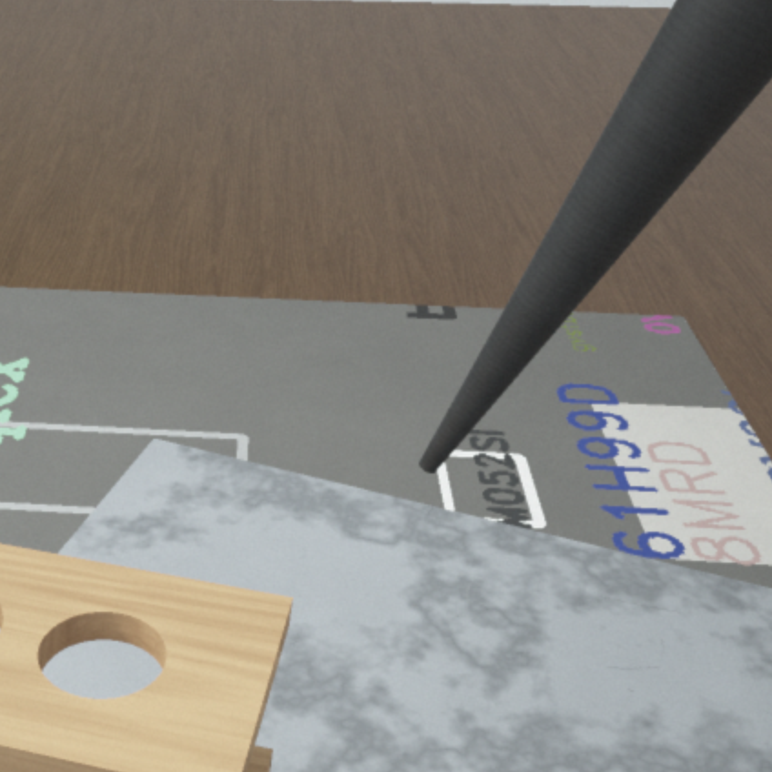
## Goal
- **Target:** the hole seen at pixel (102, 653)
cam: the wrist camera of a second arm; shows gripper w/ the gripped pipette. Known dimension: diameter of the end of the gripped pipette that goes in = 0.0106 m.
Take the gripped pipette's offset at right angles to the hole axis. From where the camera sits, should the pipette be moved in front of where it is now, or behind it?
in front
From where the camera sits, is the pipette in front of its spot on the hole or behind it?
behind
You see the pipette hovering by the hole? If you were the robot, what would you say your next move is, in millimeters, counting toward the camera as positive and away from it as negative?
+9.8 mm
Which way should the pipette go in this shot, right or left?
It should go left.
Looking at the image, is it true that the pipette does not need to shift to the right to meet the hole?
Yes
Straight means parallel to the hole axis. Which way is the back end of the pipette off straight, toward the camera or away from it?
Toward the camera, by 4.2°.
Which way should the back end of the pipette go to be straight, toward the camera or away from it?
Away from the camera, by 4.2°.
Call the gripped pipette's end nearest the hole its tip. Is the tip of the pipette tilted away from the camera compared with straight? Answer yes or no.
yes
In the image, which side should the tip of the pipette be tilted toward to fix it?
Right
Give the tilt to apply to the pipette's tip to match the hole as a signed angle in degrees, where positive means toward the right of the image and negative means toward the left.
+19.3°
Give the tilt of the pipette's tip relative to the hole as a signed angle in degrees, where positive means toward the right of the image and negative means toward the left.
-19.3°
